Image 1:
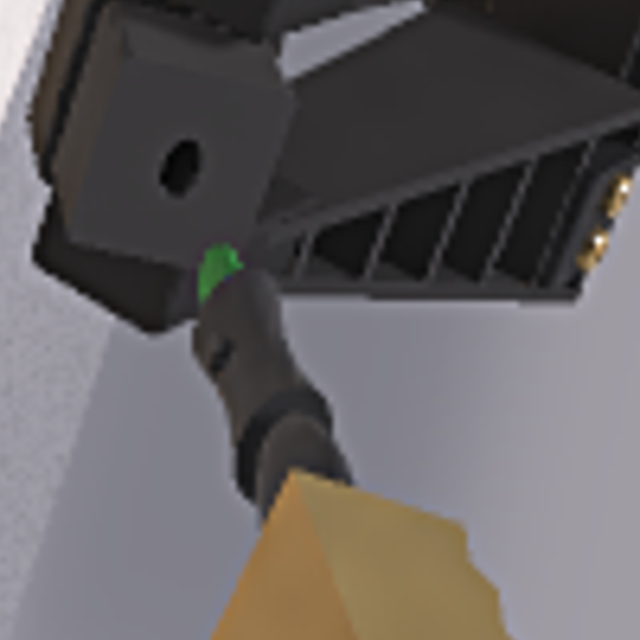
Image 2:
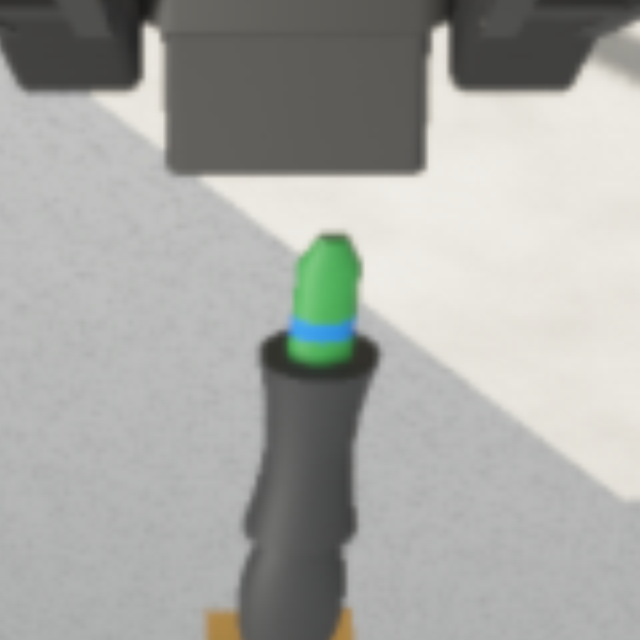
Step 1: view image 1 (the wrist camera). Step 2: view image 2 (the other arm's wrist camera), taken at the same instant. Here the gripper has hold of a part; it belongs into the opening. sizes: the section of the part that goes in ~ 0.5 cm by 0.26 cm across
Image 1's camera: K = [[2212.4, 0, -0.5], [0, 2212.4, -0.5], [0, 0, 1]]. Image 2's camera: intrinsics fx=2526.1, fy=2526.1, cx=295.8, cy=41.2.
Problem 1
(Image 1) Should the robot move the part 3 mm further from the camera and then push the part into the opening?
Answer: Not yet. That move goes the wrong way. Swing the part's tail end 5° further from the camera, pivoting on its tip. Twist it 6° anticlockwise, as seen from its tail end. Shift the part 3 mm nearer to the camera. Then slide it straight in.

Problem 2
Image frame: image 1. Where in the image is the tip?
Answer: (211, 259)

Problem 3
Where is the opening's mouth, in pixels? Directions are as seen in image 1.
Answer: (180, 168)

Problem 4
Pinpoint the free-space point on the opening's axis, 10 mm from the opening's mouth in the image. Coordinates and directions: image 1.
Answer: (198, 223)

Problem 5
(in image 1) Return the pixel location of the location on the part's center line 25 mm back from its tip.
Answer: (266, 401)

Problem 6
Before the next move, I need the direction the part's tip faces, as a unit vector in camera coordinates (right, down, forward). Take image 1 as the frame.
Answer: [-0.07, -0.30, 0.95]

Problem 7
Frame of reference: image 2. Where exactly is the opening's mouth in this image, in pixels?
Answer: (296, 108)

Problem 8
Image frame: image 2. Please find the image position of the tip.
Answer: (333, 236)

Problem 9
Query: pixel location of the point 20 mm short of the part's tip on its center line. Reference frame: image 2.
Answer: (311, 426)

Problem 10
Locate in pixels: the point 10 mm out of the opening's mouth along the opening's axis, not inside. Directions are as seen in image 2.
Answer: (296, 215)

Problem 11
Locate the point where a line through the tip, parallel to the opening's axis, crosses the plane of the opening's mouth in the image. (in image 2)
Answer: (334, 124)

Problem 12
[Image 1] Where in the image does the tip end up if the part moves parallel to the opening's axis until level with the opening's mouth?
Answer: (192, 201)

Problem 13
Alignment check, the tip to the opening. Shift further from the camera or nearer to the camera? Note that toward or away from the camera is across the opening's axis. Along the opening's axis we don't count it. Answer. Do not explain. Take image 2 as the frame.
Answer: Further

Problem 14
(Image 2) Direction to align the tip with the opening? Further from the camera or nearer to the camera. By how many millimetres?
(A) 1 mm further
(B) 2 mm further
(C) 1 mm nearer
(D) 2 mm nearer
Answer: B
